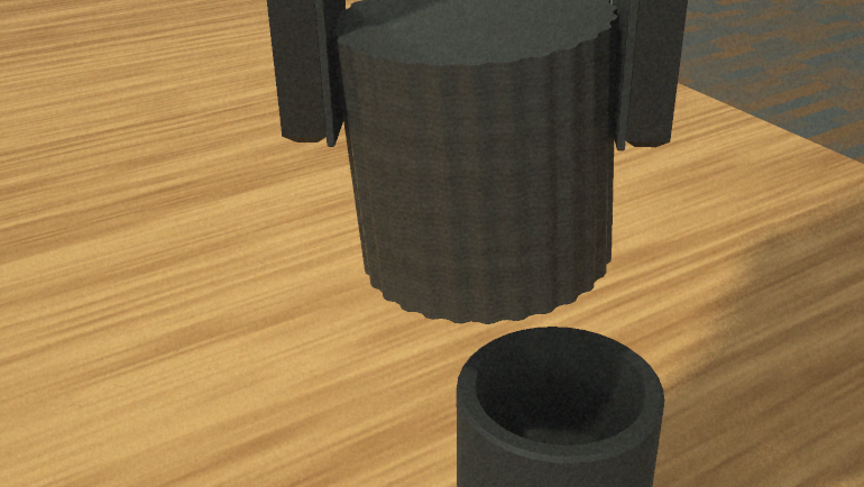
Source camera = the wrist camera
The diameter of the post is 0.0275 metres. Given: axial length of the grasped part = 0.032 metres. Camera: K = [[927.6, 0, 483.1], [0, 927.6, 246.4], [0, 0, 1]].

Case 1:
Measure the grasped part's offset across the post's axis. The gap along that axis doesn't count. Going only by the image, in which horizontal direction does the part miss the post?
Leftward

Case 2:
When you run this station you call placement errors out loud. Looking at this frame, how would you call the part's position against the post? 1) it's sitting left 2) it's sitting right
1

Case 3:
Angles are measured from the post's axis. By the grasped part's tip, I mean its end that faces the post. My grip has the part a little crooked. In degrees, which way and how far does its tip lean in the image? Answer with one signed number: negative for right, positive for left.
-3.5°

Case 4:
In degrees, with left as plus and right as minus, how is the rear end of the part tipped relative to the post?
+3.5°

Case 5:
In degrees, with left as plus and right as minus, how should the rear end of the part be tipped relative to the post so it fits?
-3.5°

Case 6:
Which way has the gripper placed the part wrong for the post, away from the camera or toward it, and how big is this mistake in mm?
Away from the camera, 9 mm.

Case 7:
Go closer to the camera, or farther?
Closer.
